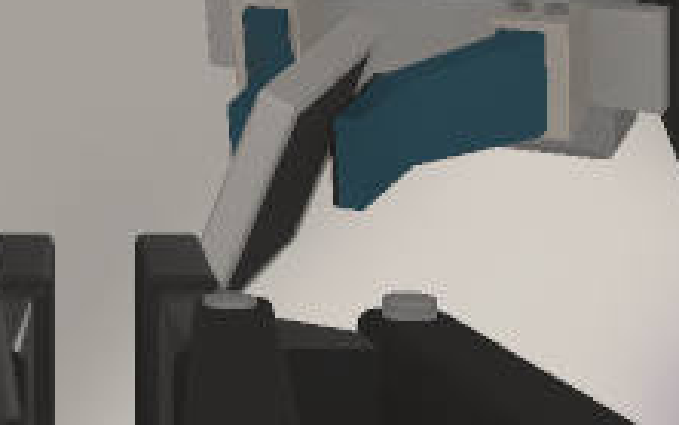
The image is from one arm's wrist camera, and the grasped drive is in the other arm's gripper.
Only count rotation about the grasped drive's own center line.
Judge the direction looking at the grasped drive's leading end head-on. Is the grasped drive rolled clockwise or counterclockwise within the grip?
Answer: Clockwise
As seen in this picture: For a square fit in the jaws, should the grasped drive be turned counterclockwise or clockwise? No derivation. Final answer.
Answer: Counterclockwise
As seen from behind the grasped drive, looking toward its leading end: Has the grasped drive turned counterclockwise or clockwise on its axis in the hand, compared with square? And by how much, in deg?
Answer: Counterclockwise, 25 deg
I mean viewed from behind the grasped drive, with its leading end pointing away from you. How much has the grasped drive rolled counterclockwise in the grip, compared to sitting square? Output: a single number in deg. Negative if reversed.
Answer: 25
